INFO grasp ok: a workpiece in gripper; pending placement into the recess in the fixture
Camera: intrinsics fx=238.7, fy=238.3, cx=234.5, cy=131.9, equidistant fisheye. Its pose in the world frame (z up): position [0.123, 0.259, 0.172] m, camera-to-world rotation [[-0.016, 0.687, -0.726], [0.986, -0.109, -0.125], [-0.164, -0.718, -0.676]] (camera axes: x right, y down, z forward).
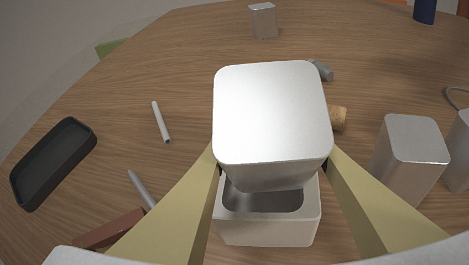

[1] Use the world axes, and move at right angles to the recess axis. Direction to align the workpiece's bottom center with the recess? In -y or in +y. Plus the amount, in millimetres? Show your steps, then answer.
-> Move right ≈ -5.3 mm, along [-0.01, 1.00, 0.00]
Move away from the camera ≈ -10.1 mm, along [-1.00, -0.01, 0.00]
y: -5.3 × 1.0 + -10.1 × -0.01 = -5.2 mm
Answer: 5.2 mm -y
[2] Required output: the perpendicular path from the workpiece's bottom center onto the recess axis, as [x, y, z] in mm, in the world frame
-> [10.2, -5.2, 0.0]
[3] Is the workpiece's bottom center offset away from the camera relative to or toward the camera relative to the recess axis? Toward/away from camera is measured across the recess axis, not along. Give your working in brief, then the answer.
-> Bottom at (269, 155), recess at (263, 177)
Gap along the axis ≈ 9.4 mm
Pushed straight in, it lands at (270, 164)
Its miss has a component of 12.4 px away from the camera
Scale that way ≈ 1.23 px/mm
Offset = 12.4 / 1.23 = 10.1 mm
Answer: away
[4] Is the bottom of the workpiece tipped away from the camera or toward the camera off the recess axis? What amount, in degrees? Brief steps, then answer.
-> If it were straight, the workpiece would be seen about 41° from end-on
It's seen about 18° from end-on
Its upper end leans 41 - 18 = 23° toward the camera, so its bottom points away from the camera
Answer: 23 degrees away
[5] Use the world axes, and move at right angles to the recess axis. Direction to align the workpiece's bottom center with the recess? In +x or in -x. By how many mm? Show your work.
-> Move right ≈ -5.3 mm, along [-0.01, 1.00, 0.00]
Move away from the camera ≈ -10.1 mm, along [-1.00, -0.01, 0.00]
x: -5.3 × -0.01 + -10.1 × -1.0 = 10.2 mm
Answer: 10.2 mm +x
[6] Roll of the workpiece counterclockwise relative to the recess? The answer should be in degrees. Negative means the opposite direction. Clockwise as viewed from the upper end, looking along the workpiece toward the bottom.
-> 5
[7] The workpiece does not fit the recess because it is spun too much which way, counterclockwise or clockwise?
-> counterclockwise
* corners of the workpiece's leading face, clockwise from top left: (233, 125), (300, 120), (309, 187), (234, 192)
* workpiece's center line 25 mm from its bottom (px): (269, 140)
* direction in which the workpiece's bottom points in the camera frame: [0.13, 0.40, 0.91]
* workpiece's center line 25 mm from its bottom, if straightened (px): (266, 126)
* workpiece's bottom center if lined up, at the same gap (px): (262, 168)
